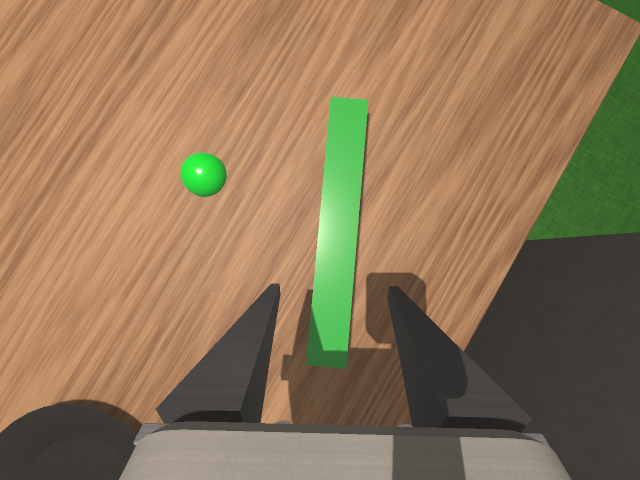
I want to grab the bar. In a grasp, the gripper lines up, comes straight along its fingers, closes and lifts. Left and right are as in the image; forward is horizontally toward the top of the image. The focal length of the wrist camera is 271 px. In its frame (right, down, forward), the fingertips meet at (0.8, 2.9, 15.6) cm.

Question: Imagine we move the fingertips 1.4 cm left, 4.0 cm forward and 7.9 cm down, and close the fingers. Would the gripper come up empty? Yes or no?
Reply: Yes

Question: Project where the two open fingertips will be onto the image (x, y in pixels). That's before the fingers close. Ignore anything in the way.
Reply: (278, 231) and (349, 232)

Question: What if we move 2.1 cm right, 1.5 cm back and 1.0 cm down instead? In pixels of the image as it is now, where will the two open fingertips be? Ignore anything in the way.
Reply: (317, 310) and (419, 313)

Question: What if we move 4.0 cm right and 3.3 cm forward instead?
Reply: (348, 231) and (456, 233)
